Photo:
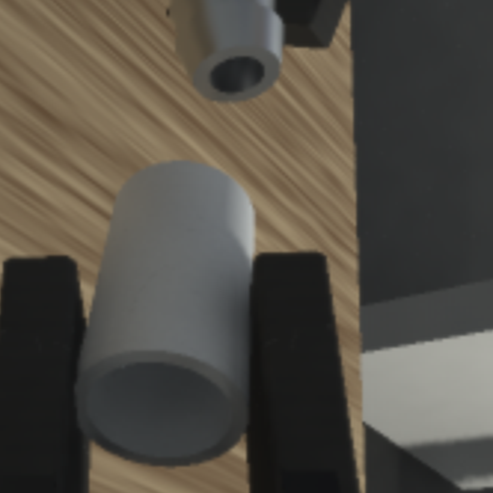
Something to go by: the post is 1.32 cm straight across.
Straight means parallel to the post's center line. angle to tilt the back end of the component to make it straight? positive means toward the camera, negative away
-22°
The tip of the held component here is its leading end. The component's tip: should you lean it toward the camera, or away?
toward
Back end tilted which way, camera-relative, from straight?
Toward the camera.
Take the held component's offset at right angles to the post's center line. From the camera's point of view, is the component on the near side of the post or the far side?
The far side.
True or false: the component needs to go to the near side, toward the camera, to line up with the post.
True
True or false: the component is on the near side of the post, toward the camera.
False
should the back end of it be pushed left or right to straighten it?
right
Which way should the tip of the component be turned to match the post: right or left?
Left
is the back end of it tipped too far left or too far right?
left
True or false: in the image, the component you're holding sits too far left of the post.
True
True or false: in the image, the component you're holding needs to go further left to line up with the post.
False
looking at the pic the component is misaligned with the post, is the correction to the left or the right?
to the right
